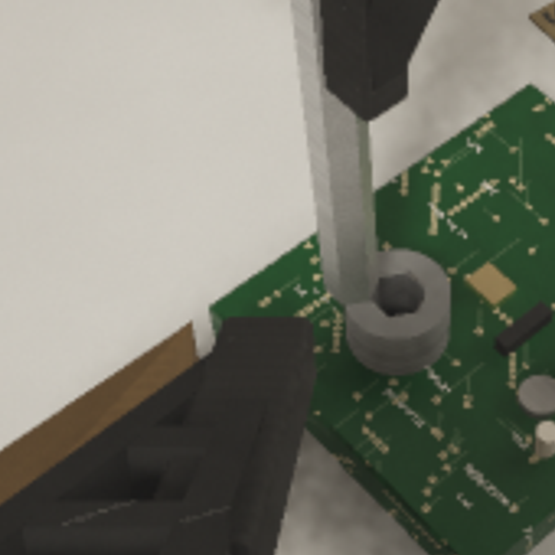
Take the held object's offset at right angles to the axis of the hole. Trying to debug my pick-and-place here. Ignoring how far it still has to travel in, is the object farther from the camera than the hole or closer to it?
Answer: Closer
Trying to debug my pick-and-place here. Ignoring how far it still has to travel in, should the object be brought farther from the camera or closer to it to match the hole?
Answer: Farther
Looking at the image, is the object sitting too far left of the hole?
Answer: Yes
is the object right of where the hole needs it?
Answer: no
